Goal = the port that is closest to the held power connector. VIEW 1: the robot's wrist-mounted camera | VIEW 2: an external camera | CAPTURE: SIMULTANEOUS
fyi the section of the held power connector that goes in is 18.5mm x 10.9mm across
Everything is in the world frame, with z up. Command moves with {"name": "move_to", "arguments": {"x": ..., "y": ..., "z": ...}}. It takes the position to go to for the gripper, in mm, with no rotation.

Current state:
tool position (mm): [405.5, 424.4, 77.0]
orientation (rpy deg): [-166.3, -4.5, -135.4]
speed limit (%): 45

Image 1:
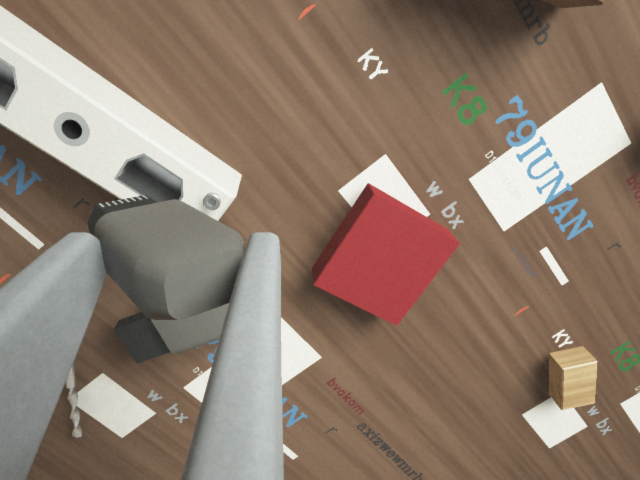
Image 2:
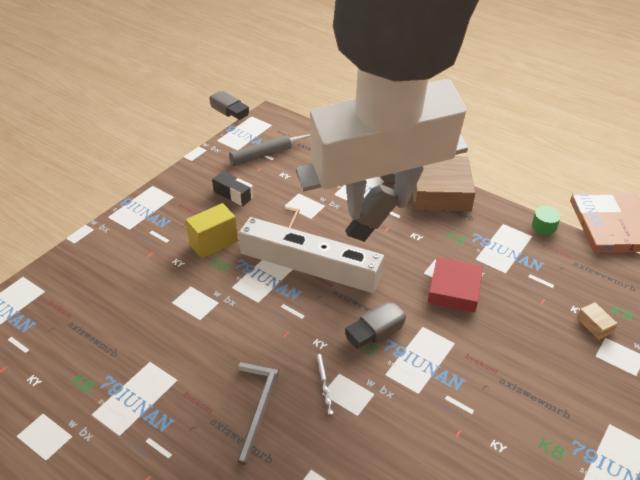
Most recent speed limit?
45%

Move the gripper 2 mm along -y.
{"name": "move_to", "arguments": {"x": 405.5, "y": 422.4, "z": 77.0}}
